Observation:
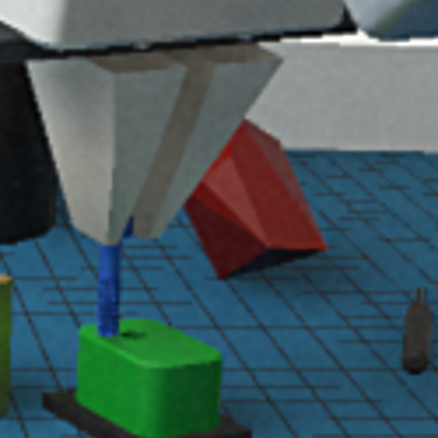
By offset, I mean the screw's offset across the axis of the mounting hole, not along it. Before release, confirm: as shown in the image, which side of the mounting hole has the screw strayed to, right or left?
Left
